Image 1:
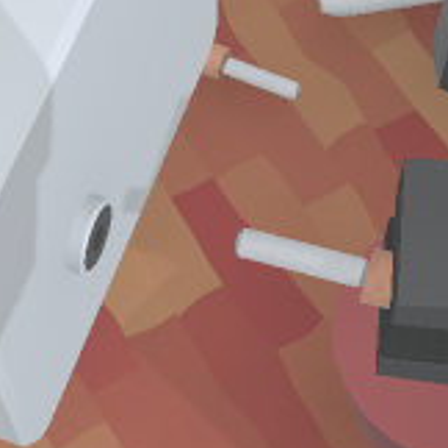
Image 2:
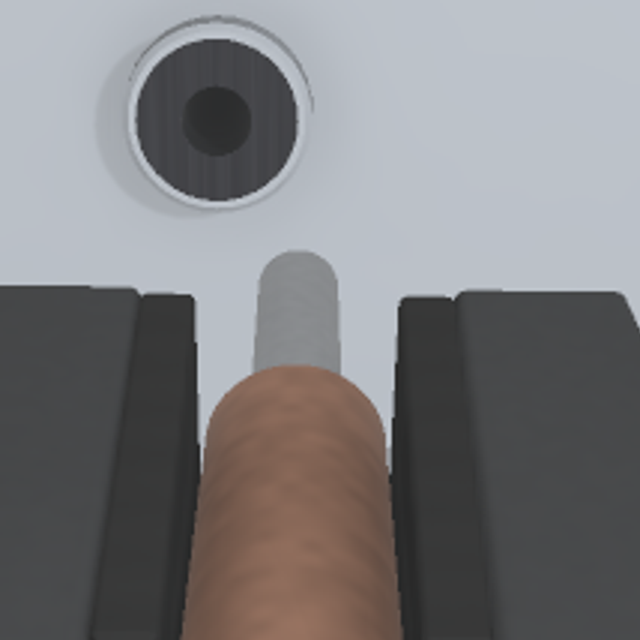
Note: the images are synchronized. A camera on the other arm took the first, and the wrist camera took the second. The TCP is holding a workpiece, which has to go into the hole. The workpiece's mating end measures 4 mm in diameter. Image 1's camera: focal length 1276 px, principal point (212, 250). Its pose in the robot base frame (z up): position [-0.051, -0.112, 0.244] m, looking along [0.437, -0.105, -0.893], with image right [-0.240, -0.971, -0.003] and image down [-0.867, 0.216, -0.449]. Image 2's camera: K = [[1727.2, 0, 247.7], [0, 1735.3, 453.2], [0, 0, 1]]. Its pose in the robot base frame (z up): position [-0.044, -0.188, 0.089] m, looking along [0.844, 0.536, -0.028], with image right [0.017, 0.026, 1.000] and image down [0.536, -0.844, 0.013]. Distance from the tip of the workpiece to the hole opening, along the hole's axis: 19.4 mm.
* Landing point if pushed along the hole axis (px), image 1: (105, 198)
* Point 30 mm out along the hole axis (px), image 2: (184, 280)
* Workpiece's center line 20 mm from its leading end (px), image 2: (294, 470)
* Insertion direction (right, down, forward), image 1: [-0.94, -0.30, 0.15]
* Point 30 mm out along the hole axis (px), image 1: (301, 303)
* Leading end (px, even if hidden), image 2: (298, 283)
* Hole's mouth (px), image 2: (216, 121)
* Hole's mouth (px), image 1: (98, 237)
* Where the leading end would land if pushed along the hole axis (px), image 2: (299, 181)
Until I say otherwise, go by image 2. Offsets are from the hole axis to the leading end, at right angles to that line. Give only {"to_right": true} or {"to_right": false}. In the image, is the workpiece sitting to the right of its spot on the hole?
{"to_right": true}
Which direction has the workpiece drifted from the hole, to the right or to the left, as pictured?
It has drifted to the right.
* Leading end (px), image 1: (237, 240)
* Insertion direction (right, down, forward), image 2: [0.03, -0.41, 0.91]
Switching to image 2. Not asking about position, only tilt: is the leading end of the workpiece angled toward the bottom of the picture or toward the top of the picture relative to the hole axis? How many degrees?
3 degrees up
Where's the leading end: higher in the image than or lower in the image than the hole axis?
Lower
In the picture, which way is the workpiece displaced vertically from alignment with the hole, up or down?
Down
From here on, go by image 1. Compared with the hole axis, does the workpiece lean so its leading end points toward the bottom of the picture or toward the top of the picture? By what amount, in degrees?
3 degrees down
